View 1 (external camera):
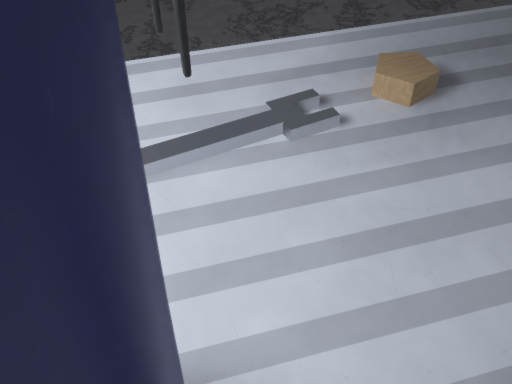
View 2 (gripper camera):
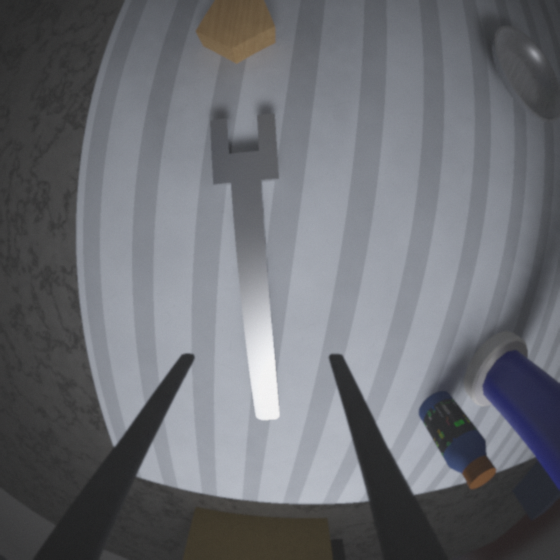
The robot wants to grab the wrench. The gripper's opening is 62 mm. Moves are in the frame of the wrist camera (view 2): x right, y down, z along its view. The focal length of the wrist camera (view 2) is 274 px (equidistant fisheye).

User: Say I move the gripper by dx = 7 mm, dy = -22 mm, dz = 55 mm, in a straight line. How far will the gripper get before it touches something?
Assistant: All the way

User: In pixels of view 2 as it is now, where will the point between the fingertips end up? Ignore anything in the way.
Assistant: (277, 301)

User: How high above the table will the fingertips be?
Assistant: 41 mm

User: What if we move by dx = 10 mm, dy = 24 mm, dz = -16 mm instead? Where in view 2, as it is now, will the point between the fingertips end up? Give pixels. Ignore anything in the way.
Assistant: (281, 422)

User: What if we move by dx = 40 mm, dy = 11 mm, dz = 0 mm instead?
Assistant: (345, 378)

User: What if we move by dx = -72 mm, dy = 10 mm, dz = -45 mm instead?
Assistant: (67, 399)

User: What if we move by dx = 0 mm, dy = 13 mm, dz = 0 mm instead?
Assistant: (260, 384)
